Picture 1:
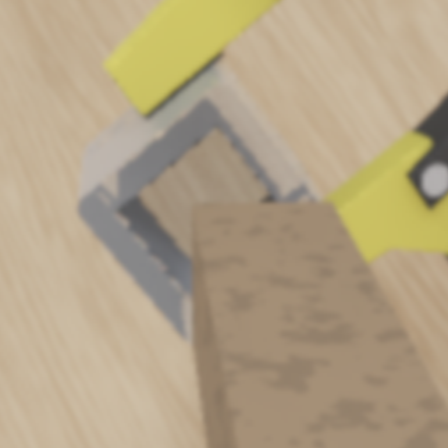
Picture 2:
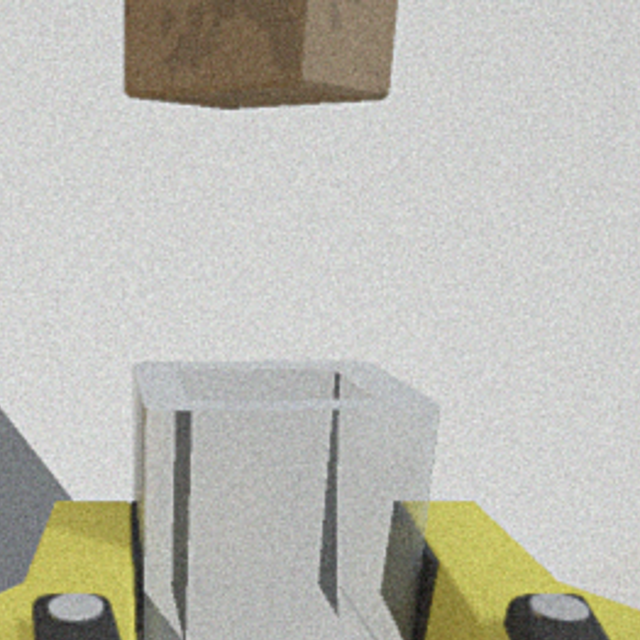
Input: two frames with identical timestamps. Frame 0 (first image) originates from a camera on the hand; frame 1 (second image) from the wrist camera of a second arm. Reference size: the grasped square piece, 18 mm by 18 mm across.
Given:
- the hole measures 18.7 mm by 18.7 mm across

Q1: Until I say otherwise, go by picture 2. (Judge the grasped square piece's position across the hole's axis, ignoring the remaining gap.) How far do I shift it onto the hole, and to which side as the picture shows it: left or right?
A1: 2.6 mm to the right
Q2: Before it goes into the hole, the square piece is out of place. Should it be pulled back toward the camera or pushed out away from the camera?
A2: Pushed out
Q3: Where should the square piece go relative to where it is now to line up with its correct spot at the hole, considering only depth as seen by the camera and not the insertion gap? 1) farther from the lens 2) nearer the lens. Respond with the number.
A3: 1
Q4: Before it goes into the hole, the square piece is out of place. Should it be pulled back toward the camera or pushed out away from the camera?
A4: Pushed out
